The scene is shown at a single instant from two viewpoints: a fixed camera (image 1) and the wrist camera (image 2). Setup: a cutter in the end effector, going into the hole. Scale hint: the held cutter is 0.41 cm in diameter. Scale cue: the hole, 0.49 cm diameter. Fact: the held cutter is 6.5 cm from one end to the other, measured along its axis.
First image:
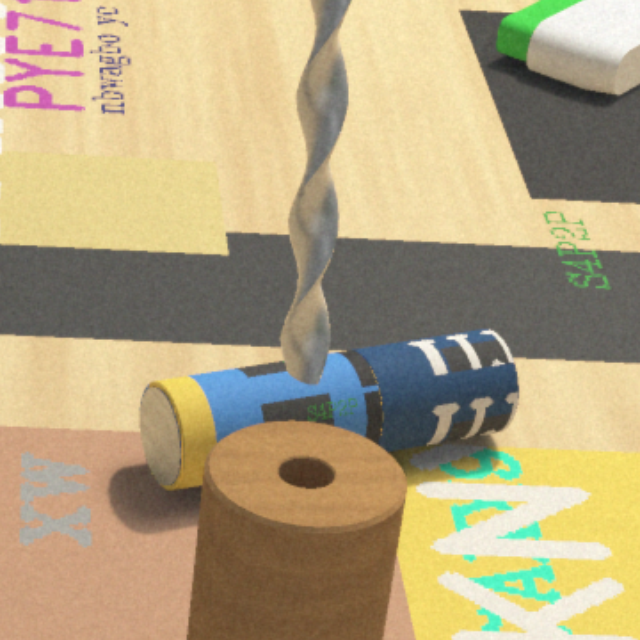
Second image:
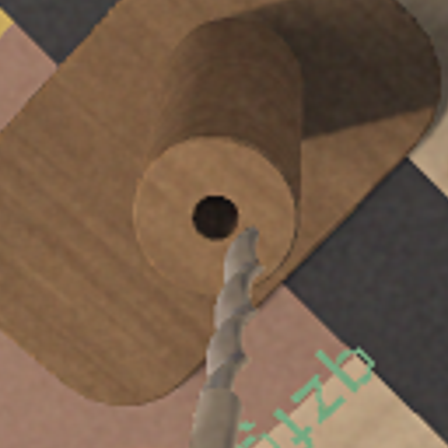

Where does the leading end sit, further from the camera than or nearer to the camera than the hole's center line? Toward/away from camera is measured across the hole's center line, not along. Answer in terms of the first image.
Nearer

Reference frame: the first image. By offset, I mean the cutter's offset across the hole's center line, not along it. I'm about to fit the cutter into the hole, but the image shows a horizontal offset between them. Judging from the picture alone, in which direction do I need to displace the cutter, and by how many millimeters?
Right, 1.3 mm.

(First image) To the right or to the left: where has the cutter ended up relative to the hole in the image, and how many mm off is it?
To the left, 1.3 mm

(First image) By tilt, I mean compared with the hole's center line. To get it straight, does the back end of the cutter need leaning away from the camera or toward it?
Toward the camera

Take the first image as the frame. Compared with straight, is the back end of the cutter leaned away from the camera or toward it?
Away from the camera

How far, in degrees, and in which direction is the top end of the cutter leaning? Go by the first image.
3° to the left

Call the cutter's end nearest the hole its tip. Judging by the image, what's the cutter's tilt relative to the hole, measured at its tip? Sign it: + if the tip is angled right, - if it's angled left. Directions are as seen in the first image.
3°

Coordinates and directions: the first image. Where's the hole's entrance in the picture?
[306, 472]

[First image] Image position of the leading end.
[302, 375]

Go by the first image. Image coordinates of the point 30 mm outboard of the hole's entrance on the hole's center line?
[347, 155]

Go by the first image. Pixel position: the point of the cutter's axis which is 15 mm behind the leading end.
[314, 204]

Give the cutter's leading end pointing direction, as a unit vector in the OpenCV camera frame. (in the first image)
[-0.04, 0.87, 0.49]

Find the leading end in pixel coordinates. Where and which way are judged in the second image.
[248, 243]

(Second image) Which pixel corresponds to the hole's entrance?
[216, 218]

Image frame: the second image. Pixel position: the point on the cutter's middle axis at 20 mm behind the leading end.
[233, 328]

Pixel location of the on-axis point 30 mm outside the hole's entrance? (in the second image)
[203, 314]

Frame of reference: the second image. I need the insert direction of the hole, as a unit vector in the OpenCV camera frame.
[-0.04, -0.45, 0.89]

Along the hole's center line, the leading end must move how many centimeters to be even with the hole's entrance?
1.16 cm

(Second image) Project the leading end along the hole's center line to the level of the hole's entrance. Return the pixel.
[251, 209]

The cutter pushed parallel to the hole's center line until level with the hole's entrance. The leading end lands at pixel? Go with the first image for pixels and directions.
[287, 492]
